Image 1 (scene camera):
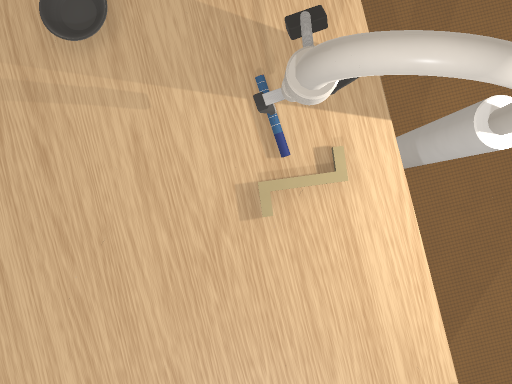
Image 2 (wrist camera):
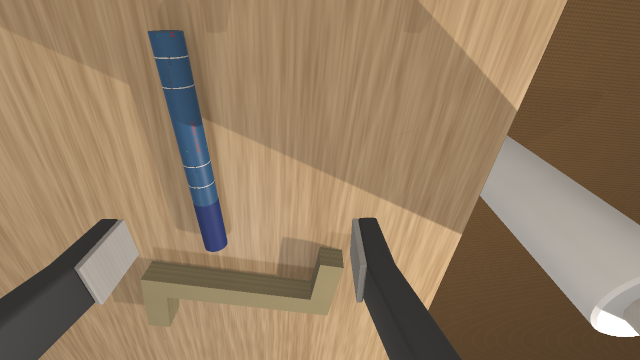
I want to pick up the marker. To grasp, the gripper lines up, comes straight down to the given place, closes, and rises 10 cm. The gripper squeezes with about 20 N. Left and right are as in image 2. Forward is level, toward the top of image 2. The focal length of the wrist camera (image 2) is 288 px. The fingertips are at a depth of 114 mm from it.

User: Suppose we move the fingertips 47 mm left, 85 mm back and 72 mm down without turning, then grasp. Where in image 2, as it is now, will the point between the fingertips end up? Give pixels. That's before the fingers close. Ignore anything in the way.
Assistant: (217, 256)

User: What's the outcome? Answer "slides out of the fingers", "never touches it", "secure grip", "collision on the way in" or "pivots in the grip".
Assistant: never touches it

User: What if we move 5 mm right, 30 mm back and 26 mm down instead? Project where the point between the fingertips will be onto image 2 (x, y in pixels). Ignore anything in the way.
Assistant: (271, 246)

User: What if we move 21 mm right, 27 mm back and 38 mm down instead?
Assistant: (301, 226)

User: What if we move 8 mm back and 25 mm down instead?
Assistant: (256, 213)

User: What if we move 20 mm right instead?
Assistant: (291, 236)

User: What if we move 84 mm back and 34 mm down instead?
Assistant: (271, 298)
